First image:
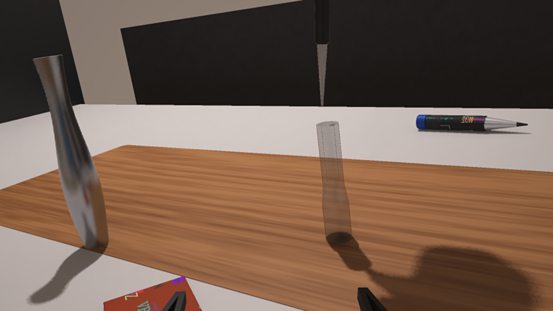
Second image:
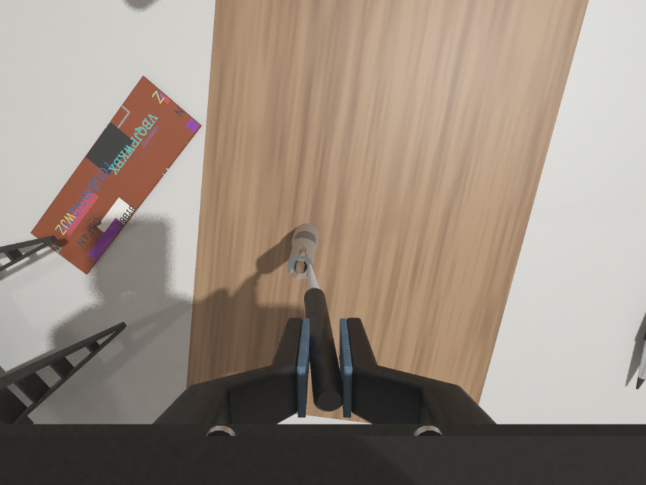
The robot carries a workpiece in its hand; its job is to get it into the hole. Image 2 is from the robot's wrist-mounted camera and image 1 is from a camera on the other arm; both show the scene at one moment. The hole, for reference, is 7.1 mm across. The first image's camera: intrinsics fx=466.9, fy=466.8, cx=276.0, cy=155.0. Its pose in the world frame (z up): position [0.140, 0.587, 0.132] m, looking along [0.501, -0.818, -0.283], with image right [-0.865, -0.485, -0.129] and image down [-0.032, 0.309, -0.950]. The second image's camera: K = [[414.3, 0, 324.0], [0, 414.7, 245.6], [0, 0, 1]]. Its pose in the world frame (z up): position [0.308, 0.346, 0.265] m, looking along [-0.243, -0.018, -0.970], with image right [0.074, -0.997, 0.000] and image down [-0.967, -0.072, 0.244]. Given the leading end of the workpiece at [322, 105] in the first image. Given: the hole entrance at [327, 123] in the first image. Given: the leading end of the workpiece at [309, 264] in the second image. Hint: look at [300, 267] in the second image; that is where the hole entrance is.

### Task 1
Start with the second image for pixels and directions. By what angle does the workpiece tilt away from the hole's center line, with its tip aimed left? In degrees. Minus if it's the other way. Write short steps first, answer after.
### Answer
Tip at [309, 264]
50 mm back along its center line: [317, 315]
If it were straight, that would be at [304, 306]
The difference has a component of 13.9 px right
At about 2.86 px/mm, that's 13.9 / 2.86 = 4.9 mm
Its back end leans asin(4.9 / 50) = 6° that way, so its tip points left
Final answer: 6
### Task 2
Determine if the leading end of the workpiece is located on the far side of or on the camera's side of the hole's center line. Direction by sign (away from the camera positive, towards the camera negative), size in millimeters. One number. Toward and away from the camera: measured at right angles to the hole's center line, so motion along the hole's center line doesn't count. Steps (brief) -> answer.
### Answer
The second image: tip at [309, 264], hole at [300, 267]
The first image: tip at [322, 105], hole at [327, 123]
Let g be the gap along the axis, d the offset away from the second image's camera, and s the offset to the right in the second image
s ≈ 4.4 mm
In the second image it looks -1.9 mm out along the axis: 0.3 g + 0.95 d - 0.03 s = -1.9
In the first image it looks 10.5 mm out along the axis: 0.97 g - 0.11 d + 0.2 s = 10.5
Solving: g = 9.4 mm, d = -4.8 mm
Final answer: -4.8
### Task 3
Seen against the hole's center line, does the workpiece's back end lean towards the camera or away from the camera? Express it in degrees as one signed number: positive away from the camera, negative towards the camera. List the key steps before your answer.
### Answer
If it were straight, the workpiece would be seen about 17° from end-on
It's seen about 21° from end-on
Its back end leans 21 - 17 = 4° away from the camera, so its tip points towards the camera
Final answer: 4
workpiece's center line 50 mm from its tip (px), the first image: [322, 14]
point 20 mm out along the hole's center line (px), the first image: [323, 88]
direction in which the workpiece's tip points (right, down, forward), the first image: [0.02, 0.97, 0.24]
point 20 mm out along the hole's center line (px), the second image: [297, 280]
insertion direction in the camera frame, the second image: [0.00, -0.24, 0.97]
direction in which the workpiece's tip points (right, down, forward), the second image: [-0.09, -0.32, 0.94]
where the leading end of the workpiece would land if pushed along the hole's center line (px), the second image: [310, 259]
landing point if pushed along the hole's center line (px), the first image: [323, 121]
